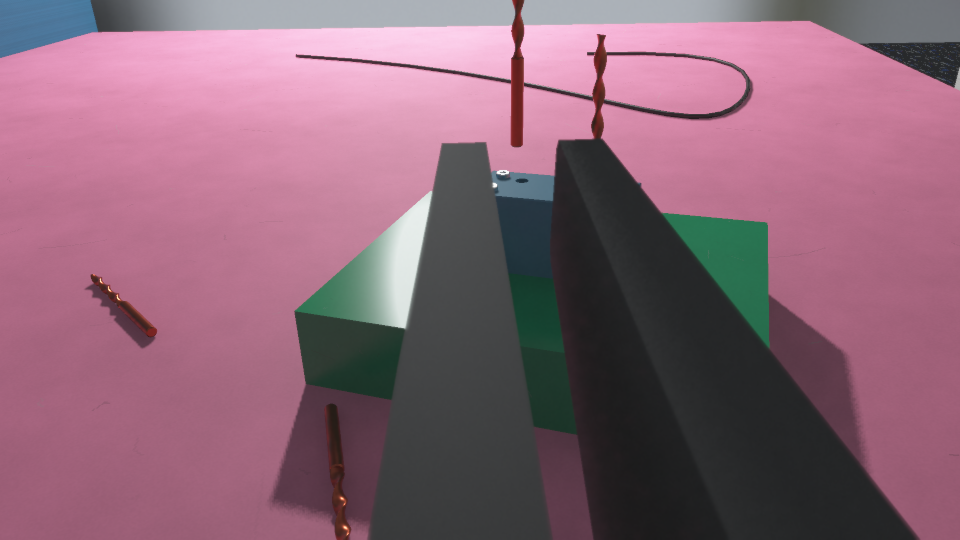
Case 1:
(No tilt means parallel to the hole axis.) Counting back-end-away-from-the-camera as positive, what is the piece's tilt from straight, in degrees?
-3 degrees

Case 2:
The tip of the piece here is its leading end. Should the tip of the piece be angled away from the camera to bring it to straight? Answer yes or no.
no

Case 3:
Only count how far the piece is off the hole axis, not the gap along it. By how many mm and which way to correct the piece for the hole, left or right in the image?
1.6 mm right

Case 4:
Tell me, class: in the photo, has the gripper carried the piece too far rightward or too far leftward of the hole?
It has carried it too far leftward.

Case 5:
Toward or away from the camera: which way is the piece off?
Toward the camera

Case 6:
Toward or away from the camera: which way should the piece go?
Away from the camera

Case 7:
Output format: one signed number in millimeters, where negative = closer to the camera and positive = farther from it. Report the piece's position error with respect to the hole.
-1.9
